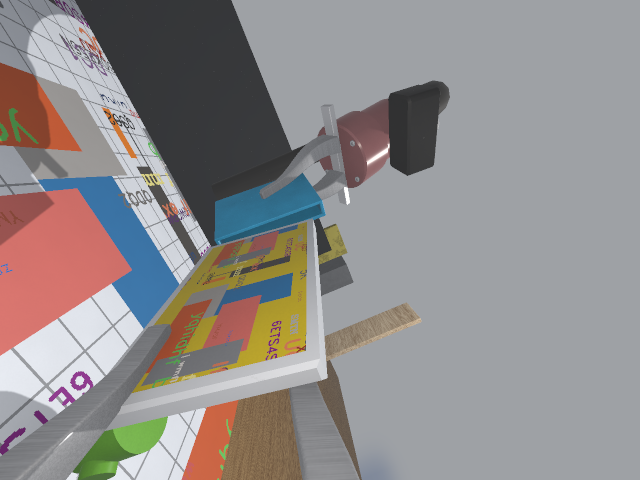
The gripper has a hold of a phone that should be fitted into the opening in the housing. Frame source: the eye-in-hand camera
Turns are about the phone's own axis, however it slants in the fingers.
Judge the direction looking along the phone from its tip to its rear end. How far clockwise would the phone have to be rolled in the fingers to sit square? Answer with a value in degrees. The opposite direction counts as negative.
-15.4
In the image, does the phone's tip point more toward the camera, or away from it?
Away
